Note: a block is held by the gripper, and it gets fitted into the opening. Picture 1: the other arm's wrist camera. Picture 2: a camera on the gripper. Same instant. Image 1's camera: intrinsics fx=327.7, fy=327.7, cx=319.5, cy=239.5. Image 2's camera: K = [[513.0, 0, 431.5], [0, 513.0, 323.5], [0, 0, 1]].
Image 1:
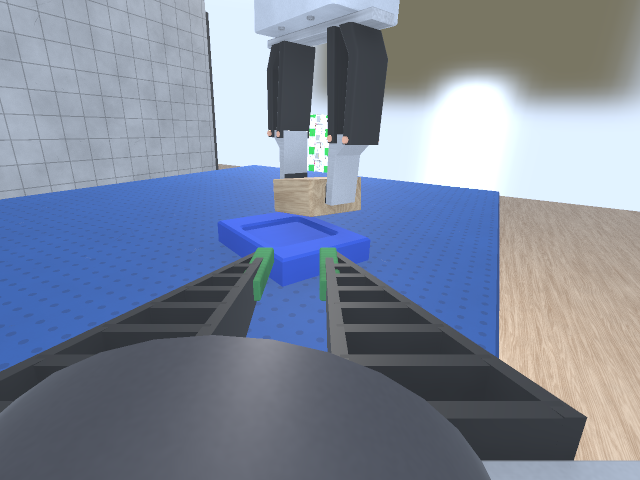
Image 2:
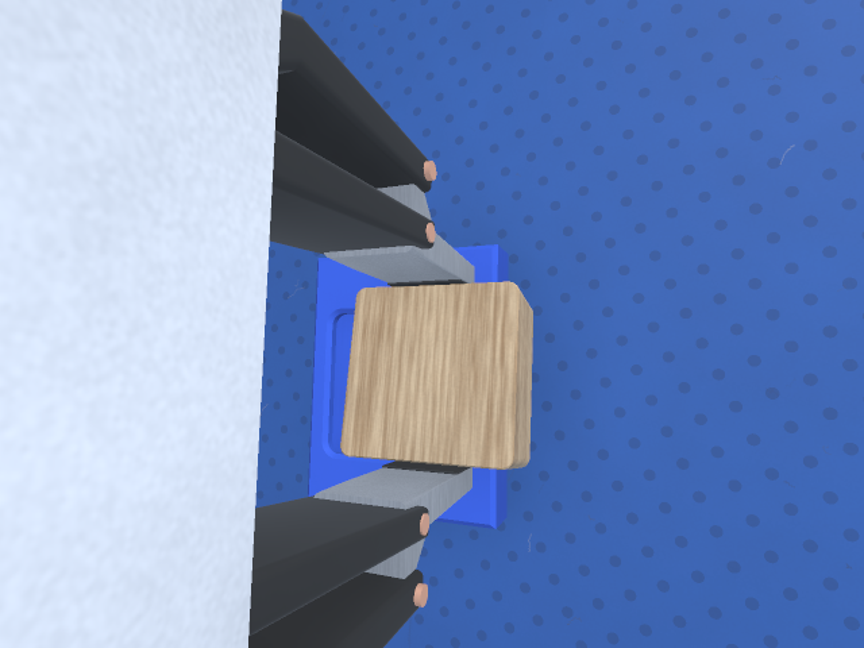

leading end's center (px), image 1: (317, 210)
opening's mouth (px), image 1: (288, 229)
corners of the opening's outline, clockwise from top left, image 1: (239, 226), (297, 216), (339, 233), (276, 247)
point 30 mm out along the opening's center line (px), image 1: (288, 191)
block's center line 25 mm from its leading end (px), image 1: (316, 180)
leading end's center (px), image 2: (453, 382)
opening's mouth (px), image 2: (390, 384)
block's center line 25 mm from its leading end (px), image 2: (428, 370)
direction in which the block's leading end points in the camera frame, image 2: [0.34, 0.24, 0.91]
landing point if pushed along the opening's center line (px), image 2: (464, 381)
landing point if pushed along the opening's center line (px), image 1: (317, 223)

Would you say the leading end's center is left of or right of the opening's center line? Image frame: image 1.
right

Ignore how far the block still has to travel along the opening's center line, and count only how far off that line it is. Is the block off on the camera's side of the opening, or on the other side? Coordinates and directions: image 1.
the other side

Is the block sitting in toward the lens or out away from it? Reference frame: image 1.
out

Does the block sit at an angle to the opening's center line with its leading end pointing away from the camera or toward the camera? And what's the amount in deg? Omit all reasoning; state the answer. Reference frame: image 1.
toward, 7°

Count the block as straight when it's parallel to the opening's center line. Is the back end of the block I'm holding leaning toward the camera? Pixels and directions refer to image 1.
No.
